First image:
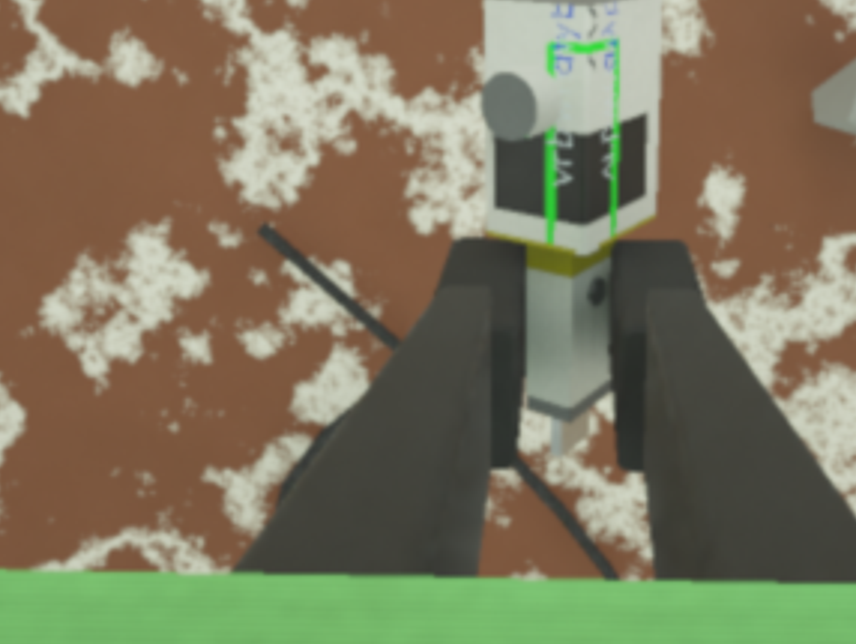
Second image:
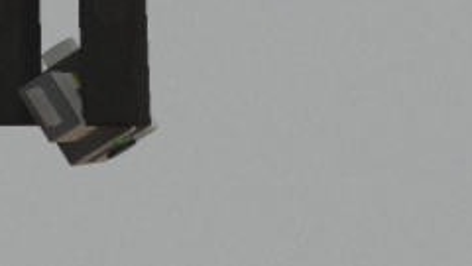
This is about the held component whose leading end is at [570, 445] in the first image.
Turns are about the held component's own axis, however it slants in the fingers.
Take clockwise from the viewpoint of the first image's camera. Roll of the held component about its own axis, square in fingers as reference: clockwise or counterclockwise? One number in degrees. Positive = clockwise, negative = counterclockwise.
32
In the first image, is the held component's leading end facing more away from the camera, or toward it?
away
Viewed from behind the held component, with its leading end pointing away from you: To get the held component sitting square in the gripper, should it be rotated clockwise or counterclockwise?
counterclockwise
